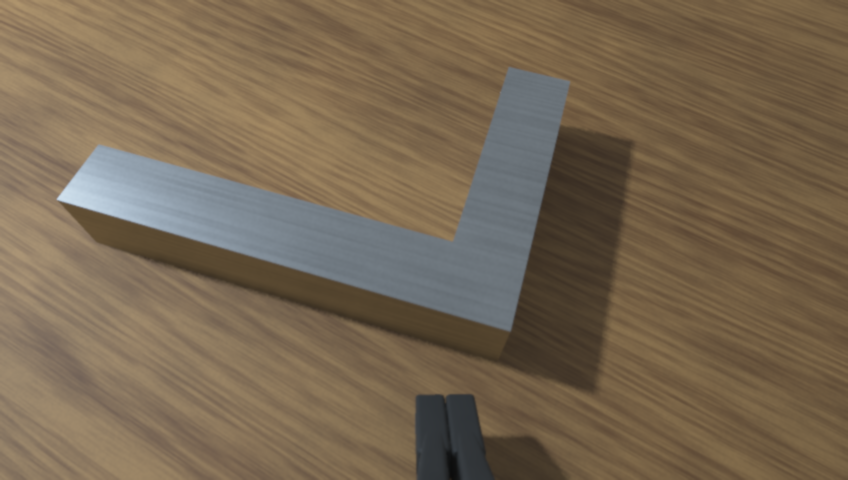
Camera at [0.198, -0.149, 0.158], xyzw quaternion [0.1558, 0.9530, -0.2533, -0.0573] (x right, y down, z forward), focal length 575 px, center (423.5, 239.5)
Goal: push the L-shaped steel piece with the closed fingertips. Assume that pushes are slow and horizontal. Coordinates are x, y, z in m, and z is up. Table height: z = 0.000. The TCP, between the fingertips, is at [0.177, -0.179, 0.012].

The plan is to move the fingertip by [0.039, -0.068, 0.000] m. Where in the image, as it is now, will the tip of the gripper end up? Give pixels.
[238, 233]

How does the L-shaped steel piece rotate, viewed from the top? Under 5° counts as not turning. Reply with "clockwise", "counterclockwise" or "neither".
clockwise
